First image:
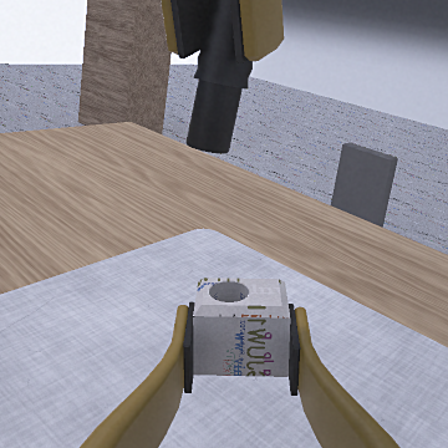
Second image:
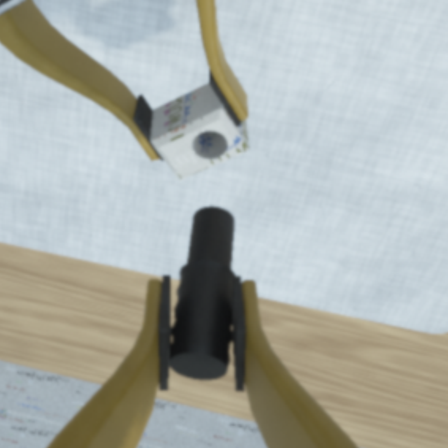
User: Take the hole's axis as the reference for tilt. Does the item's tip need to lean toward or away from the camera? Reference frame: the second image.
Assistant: It needs to lean away from the camera.

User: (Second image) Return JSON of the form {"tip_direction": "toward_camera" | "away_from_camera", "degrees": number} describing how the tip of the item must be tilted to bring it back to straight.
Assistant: {"tip_direction": "away_from_camera", "degrees": 12}

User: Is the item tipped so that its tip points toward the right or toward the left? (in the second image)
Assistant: Its tip points toward the right.

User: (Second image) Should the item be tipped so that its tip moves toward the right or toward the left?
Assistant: Its tip should move toward the left.

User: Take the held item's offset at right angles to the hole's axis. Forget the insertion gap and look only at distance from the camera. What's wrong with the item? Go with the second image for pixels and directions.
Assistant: Too close to the camera.

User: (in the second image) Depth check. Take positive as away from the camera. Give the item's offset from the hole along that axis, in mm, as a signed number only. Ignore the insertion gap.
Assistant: -11.6

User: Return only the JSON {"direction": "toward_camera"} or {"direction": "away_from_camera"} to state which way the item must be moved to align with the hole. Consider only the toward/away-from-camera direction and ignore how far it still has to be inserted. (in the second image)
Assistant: {"direction": "away_from_camera"}

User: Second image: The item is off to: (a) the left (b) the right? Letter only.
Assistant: b
